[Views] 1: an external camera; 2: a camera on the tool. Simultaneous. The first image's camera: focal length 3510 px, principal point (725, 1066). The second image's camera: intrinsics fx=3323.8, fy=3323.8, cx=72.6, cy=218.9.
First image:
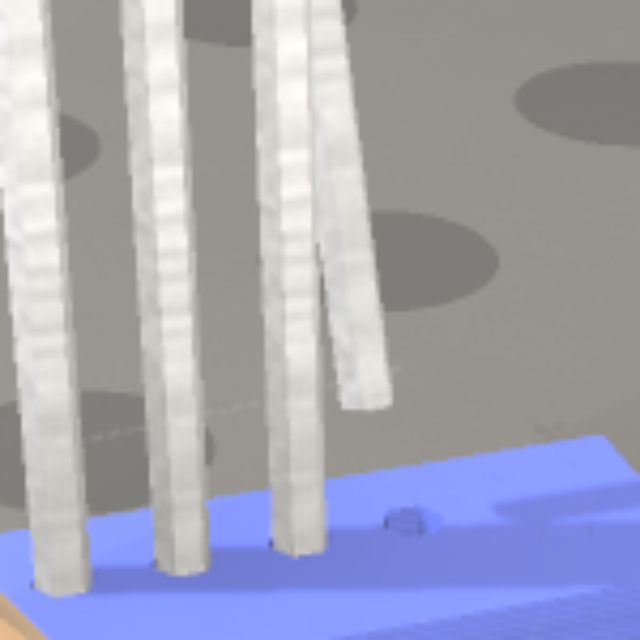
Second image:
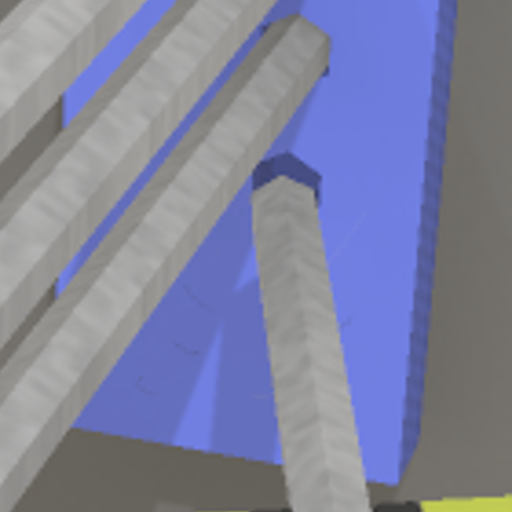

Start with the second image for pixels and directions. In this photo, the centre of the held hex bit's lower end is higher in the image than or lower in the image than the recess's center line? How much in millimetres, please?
2.5 mm higher
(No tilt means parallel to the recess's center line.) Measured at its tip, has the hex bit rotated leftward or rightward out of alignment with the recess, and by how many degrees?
Leftward, 18°
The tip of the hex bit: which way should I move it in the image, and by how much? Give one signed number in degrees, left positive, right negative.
-18°
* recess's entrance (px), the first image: (413, 521)
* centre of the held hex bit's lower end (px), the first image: (367, 408)
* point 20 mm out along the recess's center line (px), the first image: (410, 257)
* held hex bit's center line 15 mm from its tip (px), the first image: (338, 188)
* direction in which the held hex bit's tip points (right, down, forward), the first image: [0.10, 0.93, 0.36]
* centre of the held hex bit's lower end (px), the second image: (282, 206)
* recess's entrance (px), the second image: (285, 188)
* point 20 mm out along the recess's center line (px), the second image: (190, 329)
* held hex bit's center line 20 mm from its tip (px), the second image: (306, 364)
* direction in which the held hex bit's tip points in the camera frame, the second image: [0.00, -0.39, 0.92]
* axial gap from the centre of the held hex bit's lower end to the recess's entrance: 8.4 mm
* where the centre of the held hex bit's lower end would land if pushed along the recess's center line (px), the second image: (319, 151)
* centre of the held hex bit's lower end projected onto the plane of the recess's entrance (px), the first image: (370, 515)
